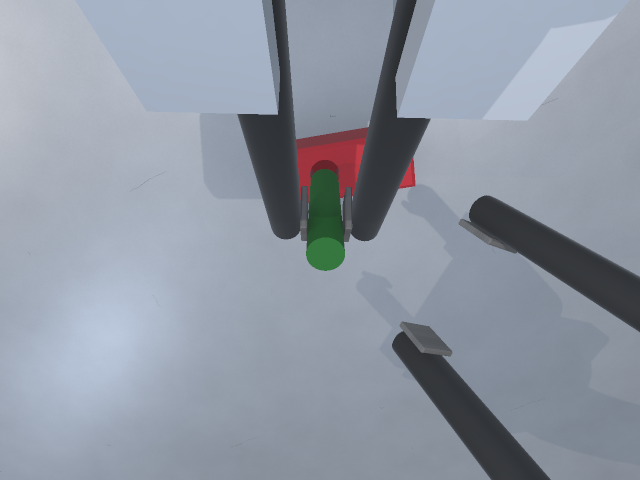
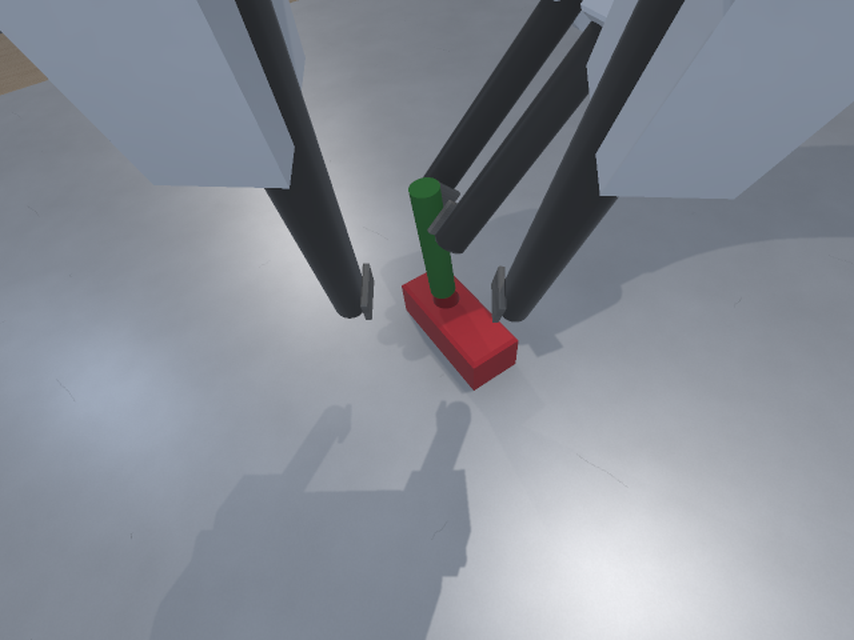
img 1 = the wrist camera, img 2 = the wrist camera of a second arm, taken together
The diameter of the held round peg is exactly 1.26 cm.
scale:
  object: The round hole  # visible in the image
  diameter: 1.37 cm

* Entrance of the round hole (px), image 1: (324, 174)
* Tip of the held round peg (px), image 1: (324, 182)
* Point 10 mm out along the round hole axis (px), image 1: (325, 181)
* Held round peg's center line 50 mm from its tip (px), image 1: (325, 236)
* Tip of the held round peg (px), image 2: (442, 288)
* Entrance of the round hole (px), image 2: (446, 298)
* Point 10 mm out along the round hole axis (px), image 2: (445, 285)
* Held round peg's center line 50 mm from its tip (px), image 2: (428, 211)
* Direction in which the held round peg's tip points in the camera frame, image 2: [0.15, 0.58, 0.80]
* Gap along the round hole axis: 7.8 mm
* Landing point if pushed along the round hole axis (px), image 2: (443, 298)
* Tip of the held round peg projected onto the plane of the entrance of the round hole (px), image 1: (324, 177)

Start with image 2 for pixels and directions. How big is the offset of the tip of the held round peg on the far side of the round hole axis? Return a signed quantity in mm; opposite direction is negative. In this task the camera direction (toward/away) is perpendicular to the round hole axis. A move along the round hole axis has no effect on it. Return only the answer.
-0.2
